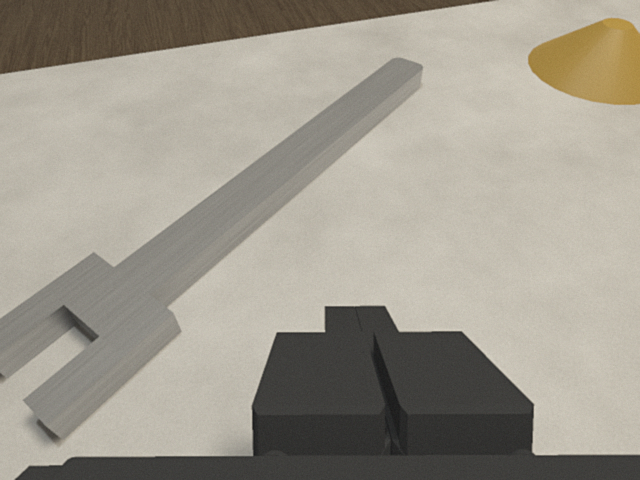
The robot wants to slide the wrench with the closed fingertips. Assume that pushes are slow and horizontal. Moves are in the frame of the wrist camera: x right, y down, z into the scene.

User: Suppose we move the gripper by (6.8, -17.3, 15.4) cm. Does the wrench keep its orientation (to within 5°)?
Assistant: Yes.

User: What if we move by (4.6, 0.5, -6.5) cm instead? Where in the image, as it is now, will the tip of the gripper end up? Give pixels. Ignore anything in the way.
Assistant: (612, 429)
